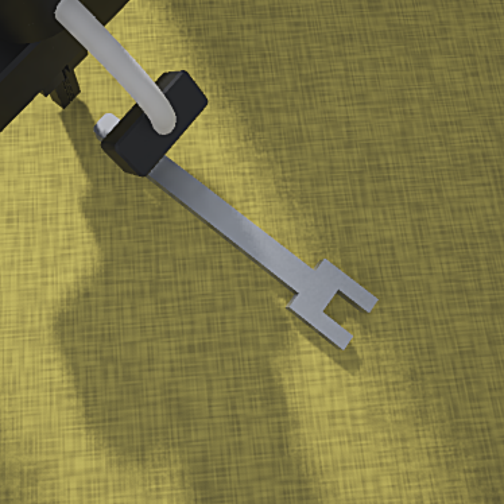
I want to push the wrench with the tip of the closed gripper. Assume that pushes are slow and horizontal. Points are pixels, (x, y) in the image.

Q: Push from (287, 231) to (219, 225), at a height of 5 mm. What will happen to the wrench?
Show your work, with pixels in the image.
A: In the image, it goes mostly left.
The center of mass is at (235, 228).
The push's line passes through the center of mass.
Pushing left, through the center of mass, slides it with almost no turn.
Answer: It slides along with almost no turn.
